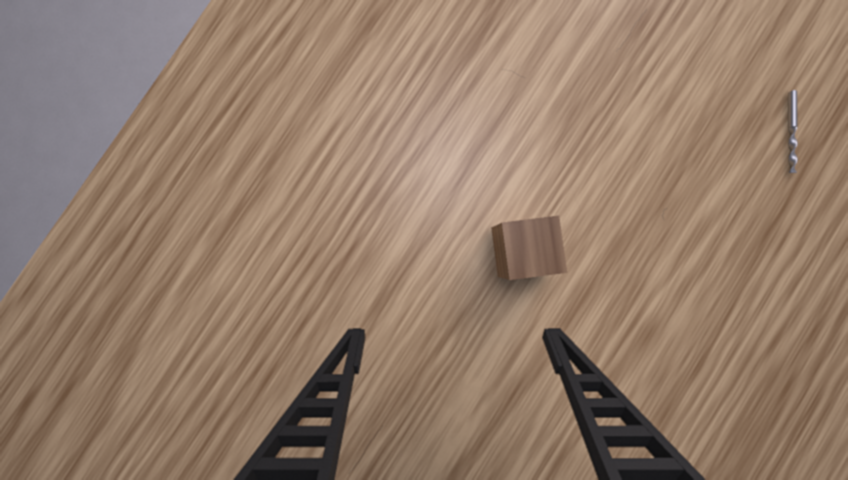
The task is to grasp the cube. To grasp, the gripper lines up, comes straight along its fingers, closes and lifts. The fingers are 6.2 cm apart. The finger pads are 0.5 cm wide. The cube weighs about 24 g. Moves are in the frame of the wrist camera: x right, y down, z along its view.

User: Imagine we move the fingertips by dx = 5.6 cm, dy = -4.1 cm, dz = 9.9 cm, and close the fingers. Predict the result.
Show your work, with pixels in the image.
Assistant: Open fingertips: (480, 226) and (578, 226)
Their height above the table: 2.0 cm
Way in: clear.
The fingers overlap it by 1.9 cm from their tips.
Width at the pads: 3.4 cm
Once gripped, the pads press on it about 5° from head-on.
Weight: about 24 g
Center of mass: (526, 248)
The pads can hold that.
Answer: It's held firmly, and lifts cleanly.
